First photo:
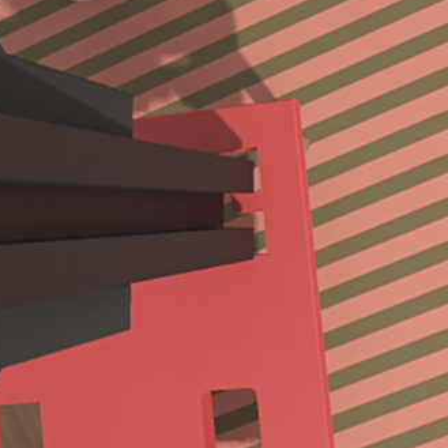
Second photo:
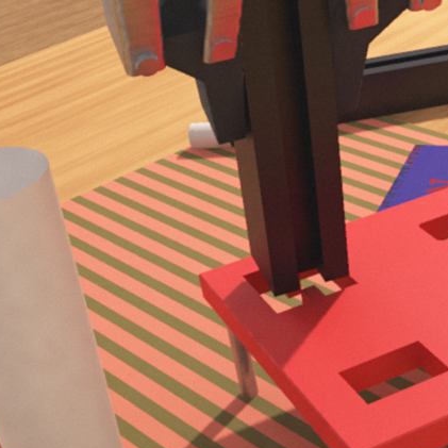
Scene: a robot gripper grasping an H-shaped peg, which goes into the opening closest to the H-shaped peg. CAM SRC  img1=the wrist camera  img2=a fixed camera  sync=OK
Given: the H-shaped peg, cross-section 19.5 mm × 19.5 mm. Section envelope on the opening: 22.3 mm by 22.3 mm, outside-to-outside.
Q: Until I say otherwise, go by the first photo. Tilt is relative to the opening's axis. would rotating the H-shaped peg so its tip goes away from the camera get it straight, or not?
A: yes

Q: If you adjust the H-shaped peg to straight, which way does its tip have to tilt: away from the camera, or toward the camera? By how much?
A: Away from the camera, 7 degrees

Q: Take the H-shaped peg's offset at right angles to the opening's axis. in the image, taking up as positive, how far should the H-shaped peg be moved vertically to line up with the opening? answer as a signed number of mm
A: +1 mm

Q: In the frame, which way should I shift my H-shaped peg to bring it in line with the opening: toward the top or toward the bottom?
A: top

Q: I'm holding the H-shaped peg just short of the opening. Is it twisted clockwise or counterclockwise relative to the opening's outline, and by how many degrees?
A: Clockwise, 6 degrees.

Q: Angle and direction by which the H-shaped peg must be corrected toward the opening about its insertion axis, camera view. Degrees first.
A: 6° counterclockwise

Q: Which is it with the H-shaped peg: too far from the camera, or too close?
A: Too close to the camera, 1 mm.
